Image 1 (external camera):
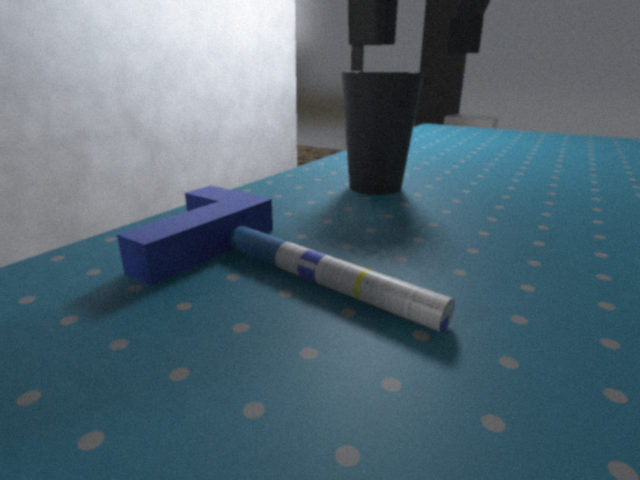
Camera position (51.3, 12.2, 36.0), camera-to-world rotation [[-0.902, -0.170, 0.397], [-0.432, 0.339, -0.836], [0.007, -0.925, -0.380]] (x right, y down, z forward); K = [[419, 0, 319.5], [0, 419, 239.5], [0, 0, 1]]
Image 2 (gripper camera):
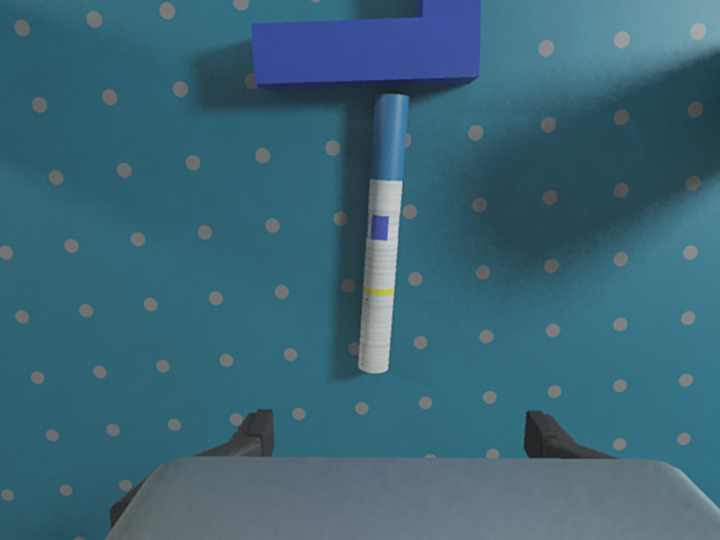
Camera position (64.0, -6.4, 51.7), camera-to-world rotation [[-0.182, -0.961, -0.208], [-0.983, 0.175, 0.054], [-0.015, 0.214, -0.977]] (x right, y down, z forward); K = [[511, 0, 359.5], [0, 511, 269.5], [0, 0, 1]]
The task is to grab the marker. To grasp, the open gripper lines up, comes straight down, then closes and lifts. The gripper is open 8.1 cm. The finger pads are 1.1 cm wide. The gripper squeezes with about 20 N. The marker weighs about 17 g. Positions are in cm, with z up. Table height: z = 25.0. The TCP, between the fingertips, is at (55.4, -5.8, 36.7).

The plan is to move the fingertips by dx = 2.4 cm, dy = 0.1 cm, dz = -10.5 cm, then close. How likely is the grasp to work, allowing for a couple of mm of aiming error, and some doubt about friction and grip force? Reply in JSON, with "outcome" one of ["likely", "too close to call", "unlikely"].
{"outcome": "too close to call"}

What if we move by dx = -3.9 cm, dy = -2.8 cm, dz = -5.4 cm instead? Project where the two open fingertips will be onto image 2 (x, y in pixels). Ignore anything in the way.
(376, 435) and (560, 436)

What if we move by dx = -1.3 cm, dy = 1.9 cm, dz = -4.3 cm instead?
(255, 410) and (451, 411)

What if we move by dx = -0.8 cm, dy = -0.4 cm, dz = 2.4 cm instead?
(279, 495) and (567, 497)

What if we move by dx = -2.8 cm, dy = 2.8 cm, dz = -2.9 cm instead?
(234, 465) and (440, 466)

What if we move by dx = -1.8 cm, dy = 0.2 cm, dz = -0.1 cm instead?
(280, 475) and (524, 477)

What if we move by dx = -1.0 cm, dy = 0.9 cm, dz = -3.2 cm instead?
(272, 413) and (480, 414)

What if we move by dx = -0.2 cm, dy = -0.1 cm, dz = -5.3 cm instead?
(299, 368) and (489, 369)
